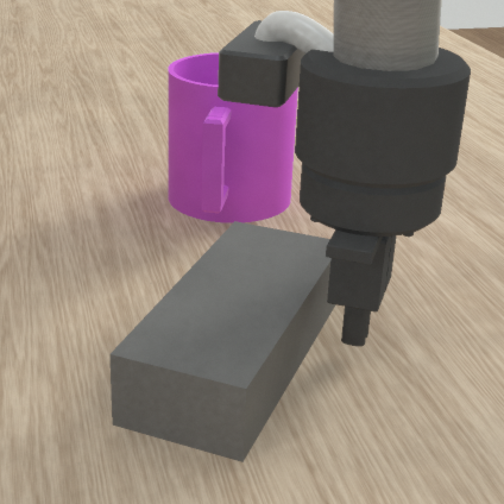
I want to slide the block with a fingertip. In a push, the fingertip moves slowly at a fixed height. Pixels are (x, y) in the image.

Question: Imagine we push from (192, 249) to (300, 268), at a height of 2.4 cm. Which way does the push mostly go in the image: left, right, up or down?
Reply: right

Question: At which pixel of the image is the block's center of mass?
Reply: (238, 324)

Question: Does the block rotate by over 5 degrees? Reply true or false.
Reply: true
